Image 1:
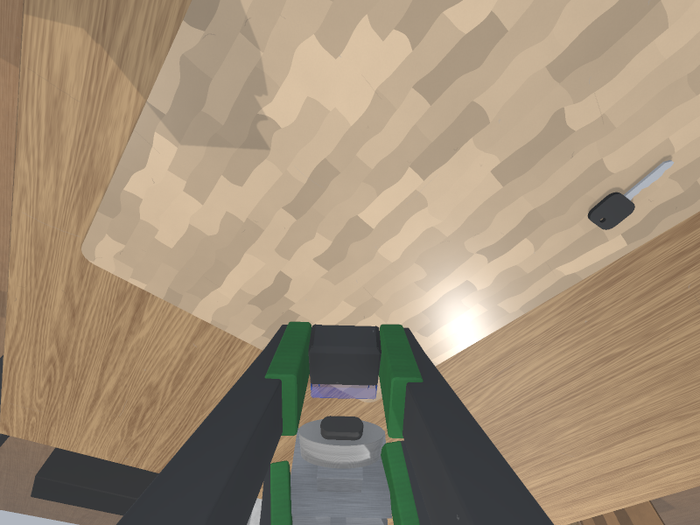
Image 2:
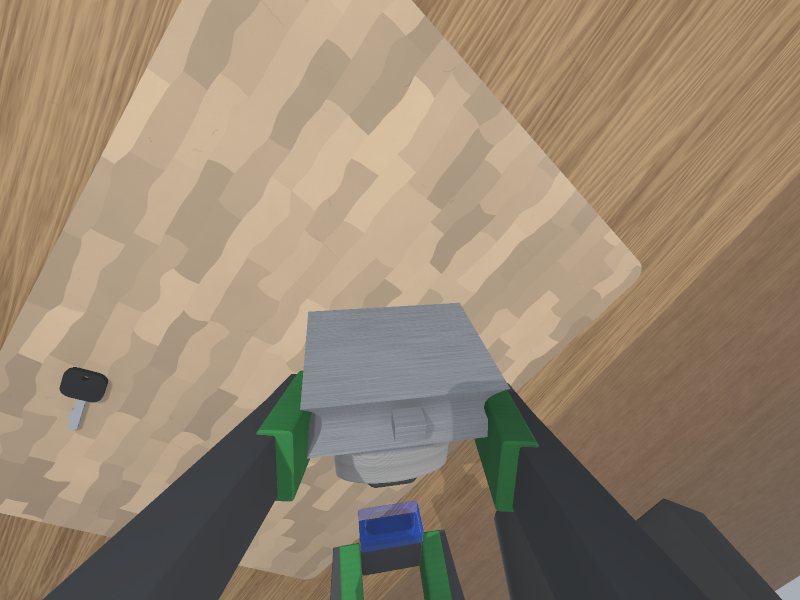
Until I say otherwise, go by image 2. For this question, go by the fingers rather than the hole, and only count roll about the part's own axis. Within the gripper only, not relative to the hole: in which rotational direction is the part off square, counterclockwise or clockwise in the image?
Counterclockwise
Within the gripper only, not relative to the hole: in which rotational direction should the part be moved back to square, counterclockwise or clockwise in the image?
Clockwise
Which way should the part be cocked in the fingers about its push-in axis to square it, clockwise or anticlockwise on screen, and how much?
clockwise, 11°
